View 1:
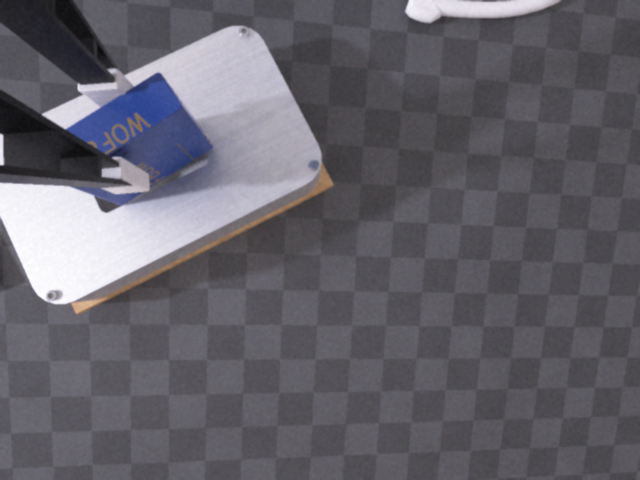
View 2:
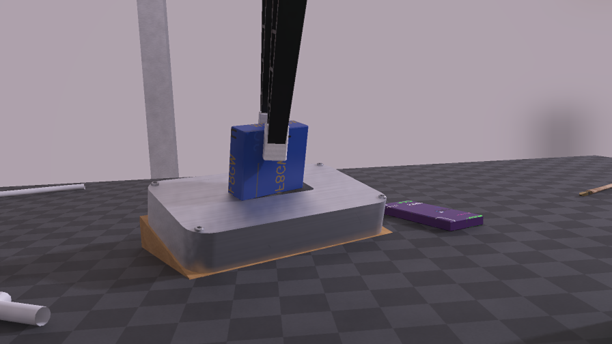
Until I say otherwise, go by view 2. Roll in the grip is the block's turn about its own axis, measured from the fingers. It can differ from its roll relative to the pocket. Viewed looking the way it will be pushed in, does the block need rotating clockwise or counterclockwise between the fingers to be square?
clockwise

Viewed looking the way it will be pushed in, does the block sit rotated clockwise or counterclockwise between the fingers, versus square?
counterclockwise

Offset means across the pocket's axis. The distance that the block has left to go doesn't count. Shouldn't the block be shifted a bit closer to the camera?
No

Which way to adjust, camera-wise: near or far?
Far.

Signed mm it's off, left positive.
4.1 mm

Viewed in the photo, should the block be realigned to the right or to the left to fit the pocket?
Right

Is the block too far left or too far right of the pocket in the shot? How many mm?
Left, 4.1 mm

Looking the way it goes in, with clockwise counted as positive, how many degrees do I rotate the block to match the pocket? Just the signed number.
+7

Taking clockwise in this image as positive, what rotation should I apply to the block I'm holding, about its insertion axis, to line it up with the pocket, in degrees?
+7°

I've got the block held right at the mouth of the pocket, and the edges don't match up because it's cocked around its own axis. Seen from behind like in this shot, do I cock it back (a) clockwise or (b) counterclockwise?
a
